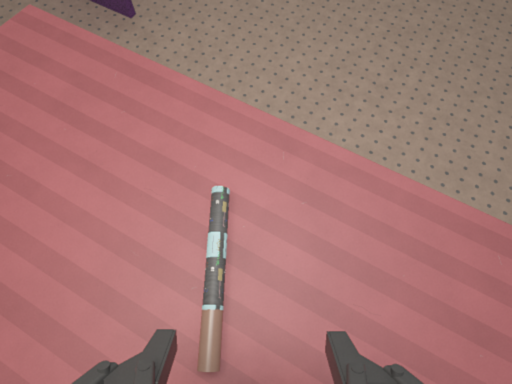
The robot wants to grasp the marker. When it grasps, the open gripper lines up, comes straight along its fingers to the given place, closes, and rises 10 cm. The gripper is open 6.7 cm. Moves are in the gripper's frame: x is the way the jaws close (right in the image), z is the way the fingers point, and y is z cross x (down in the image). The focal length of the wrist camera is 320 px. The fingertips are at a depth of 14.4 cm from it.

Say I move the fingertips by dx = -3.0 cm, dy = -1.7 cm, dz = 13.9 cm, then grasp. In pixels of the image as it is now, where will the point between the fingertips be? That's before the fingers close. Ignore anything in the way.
[218, 206]

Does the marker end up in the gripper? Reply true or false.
true

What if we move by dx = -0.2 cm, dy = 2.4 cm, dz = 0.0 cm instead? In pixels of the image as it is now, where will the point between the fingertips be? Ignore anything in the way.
[247, 383]

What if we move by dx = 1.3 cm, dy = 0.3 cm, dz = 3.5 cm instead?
[275, 299]

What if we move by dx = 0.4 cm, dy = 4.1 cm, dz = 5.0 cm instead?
[258, 338]

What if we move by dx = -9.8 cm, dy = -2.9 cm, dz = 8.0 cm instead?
[106, 215]

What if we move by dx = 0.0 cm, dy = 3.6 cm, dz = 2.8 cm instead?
[251, 357]

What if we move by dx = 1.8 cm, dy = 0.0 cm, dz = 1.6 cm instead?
[287, 317]

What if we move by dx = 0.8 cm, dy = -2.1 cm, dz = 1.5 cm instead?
[269, 280]

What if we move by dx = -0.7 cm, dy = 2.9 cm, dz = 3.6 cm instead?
[239, 337]
